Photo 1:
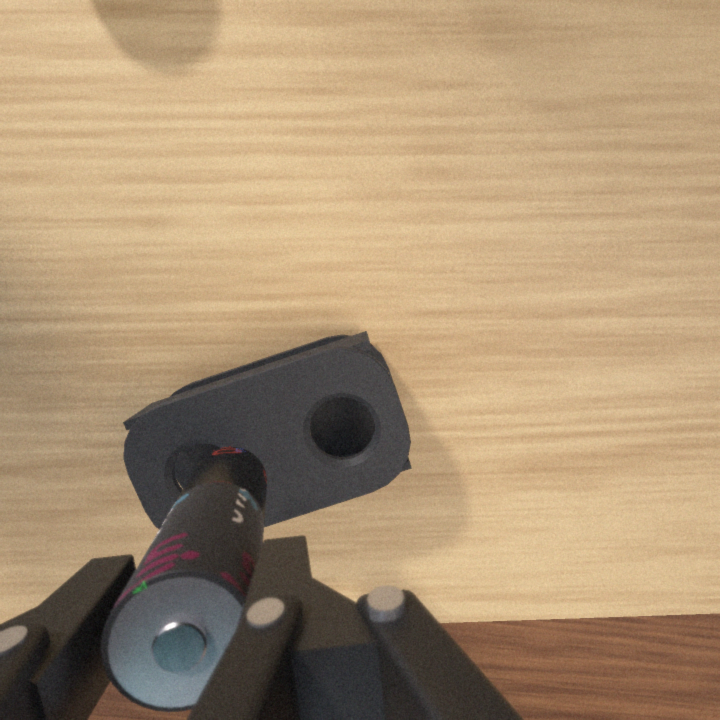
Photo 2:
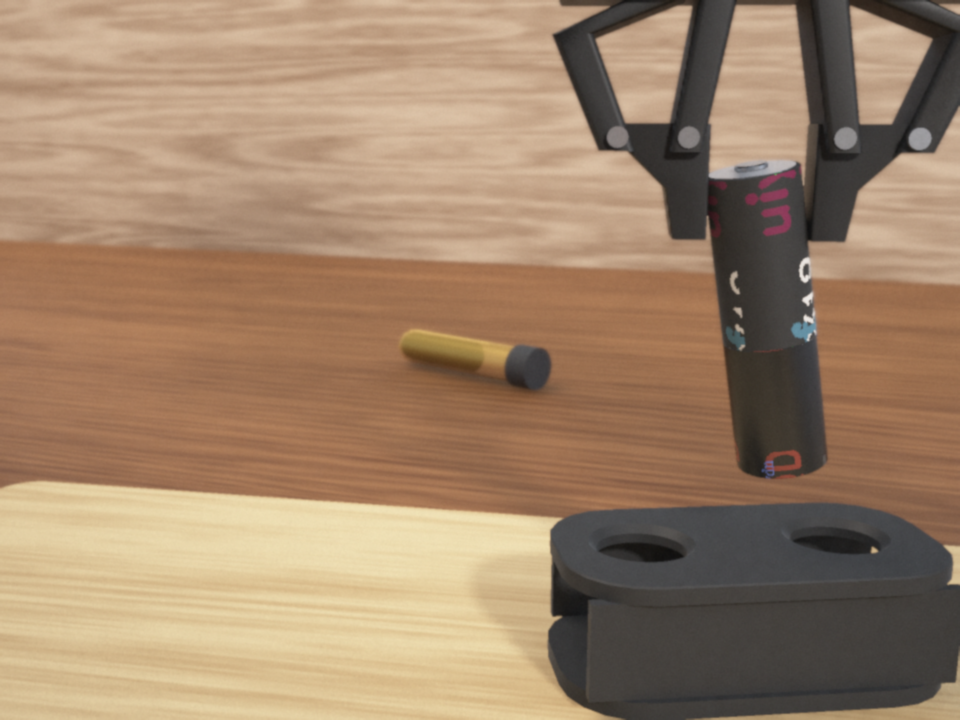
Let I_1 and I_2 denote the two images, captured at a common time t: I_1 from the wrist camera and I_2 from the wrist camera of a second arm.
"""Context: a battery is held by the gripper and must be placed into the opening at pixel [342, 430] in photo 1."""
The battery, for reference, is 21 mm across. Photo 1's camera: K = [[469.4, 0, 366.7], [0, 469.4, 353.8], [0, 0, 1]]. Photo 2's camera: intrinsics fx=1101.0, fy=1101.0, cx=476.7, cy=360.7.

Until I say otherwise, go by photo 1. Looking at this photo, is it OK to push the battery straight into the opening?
Not yet. Tilt the battery's rear end 6 deg left and 10 deg to the far side, pivoting on its leading end. Shift the battery 27 mm right and 18 mm to the near side. Then slide it straight in.
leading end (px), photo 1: (229, 482)
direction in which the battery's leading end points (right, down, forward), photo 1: [-0.19, -0.06, 0.98]
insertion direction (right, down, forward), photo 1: [-0.03, -0.18, 0.98]
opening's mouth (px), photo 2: (641, 541)
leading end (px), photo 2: (781, 461)
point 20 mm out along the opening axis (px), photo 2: (644, 461)
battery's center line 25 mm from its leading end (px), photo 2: (771, 362)
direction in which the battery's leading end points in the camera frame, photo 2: [0.17, 0.94, 0.28]
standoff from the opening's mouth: 20 mm
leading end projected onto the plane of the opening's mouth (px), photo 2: (776, 540)
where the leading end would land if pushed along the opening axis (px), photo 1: (245, 455)

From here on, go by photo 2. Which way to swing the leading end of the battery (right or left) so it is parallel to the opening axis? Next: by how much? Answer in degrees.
left, 9 deg
